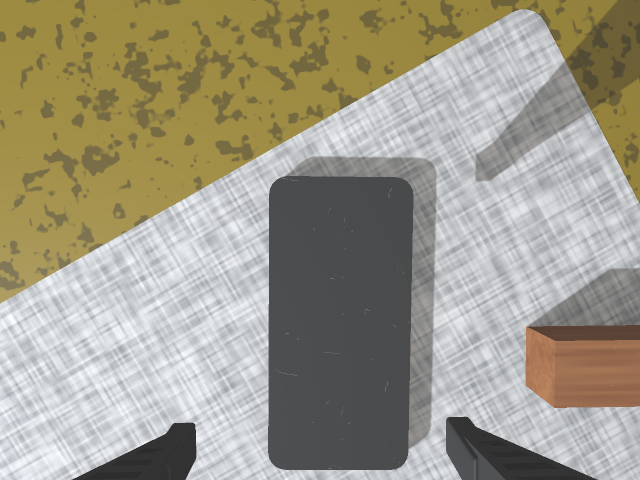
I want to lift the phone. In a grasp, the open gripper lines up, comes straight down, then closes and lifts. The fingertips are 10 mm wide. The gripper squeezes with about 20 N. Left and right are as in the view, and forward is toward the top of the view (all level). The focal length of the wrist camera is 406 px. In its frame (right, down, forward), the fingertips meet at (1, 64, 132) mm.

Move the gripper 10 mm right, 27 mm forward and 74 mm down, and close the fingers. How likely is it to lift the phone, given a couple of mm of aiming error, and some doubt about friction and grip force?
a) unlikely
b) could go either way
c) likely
c
